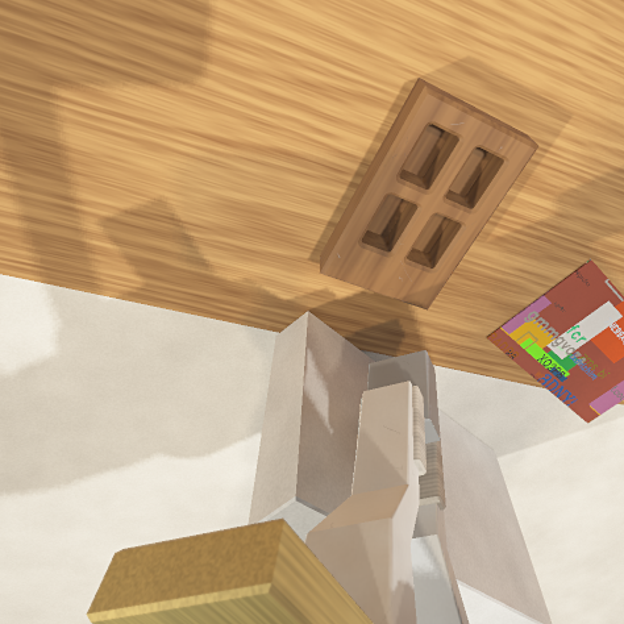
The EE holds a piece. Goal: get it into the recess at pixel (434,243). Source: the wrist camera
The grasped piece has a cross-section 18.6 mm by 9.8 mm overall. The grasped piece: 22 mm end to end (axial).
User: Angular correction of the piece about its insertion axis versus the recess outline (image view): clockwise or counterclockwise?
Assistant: counterclockwise

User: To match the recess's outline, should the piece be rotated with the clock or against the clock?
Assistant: against

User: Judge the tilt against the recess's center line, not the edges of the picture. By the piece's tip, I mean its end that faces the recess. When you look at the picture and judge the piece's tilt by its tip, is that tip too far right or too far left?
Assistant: The tip is too far right.

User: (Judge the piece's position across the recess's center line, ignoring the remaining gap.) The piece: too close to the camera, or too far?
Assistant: Too far

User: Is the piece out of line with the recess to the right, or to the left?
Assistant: left

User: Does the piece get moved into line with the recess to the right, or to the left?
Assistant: right
